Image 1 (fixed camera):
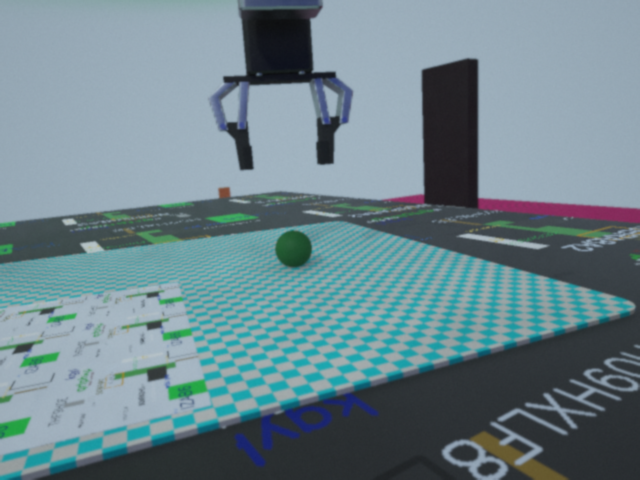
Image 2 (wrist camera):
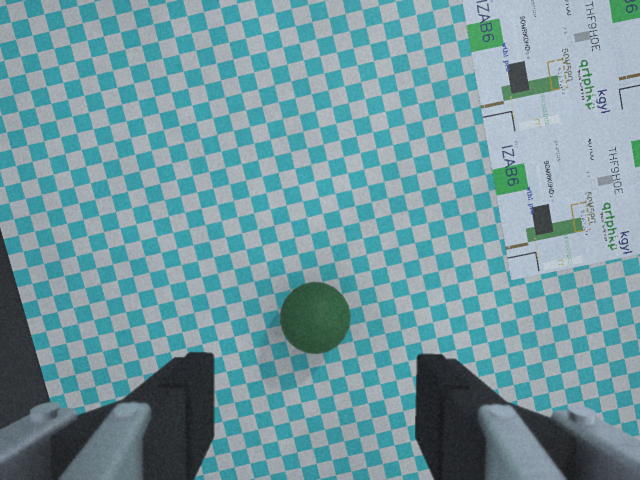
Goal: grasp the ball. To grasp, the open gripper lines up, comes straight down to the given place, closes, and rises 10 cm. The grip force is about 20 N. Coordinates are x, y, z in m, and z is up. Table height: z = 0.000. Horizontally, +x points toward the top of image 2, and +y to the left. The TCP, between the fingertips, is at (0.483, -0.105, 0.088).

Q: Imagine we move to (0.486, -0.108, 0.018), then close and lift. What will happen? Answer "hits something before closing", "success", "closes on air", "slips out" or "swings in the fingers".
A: success

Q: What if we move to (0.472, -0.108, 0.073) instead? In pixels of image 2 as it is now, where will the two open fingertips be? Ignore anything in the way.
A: (236, 409) and (412, 410)

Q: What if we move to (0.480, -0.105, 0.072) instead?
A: (228, 382) and (402, 383)

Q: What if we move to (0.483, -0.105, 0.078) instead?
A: (223, 380) and (407, 381)

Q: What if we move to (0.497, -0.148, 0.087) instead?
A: (368, 345) and (567, 346)

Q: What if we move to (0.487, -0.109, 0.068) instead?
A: (242, 358) and (412, 359)

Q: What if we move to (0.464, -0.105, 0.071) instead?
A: (229, 427) and (401, 428)
